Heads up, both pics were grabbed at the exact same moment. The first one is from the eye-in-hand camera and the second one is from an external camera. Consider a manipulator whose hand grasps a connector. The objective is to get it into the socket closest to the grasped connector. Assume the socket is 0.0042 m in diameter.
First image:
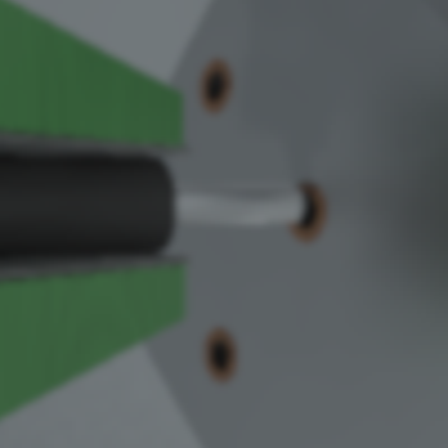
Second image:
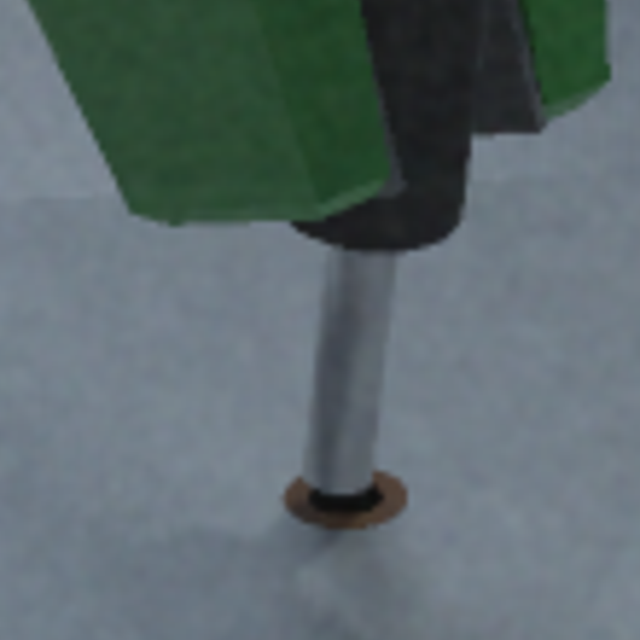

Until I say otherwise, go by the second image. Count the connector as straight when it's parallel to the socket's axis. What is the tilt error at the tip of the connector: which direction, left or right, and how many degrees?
Left, 6.5°

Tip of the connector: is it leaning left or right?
Left.

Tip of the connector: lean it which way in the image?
Right

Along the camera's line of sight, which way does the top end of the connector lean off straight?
Toward the camera

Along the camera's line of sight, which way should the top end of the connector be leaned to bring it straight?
Away from the camera

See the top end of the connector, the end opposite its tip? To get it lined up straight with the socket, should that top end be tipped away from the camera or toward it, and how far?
Away from the camera, 3.2 degrees.
